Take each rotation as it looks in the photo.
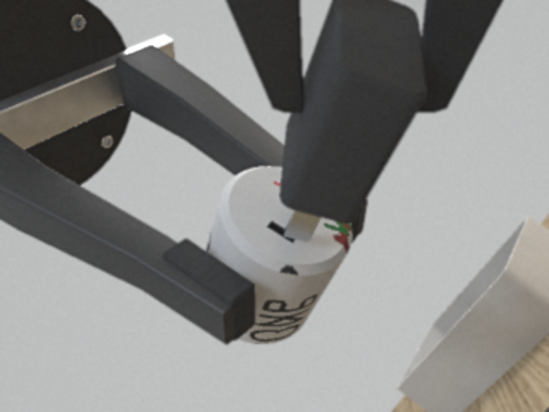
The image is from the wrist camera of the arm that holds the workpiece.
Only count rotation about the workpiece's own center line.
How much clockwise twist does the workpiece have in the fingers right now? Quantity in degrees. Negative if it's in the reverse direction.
1
